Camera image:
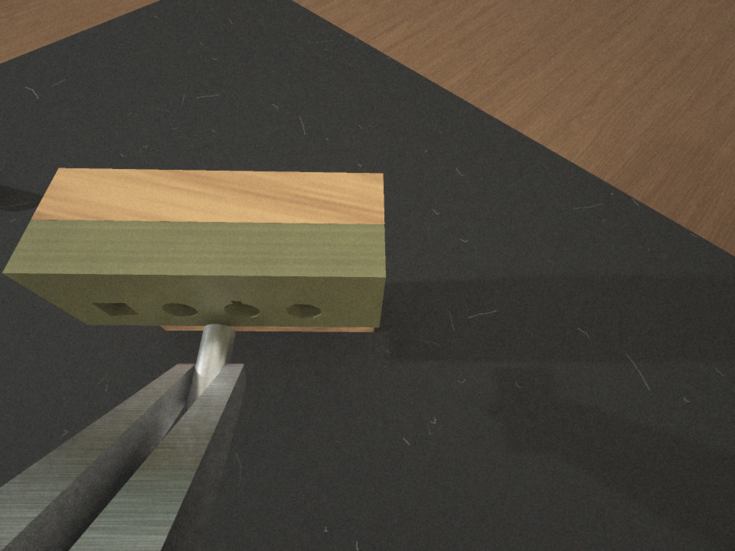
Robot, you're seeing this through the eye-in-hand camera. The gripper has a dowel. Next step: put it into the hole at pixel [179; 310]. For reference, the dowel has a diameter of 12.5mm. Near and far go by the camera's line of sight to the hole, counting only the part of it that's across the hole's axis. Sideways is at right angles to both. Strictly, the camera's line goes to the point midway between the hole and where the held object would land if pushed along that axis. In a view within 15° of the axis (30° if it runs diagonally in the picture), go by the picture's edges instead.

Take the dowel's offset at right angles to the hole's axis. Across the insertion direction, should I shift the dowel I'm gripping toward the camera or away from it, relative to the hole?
I should shift it toward the camera.
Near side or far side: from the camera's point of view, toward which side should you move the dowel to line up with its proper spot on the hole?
Near side
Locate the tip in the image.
(220, 329)
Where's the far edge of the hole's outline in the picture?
(179, 316)
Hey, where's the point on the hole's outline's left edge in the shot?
(161, 307)
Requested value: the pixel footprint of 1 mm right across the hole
2.8
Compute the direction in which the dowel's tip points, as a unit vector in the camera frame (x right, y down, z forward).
[0.00, -0.87, 0.49]
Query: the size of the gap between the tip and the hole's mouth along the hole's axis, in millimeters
3.6 mm
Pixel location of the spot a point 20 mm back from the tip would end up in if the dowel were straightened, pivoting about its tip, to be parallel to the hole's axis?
(210, 378)
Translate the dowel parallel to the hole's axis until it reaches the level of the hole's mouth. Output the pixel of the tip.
(221, 321)
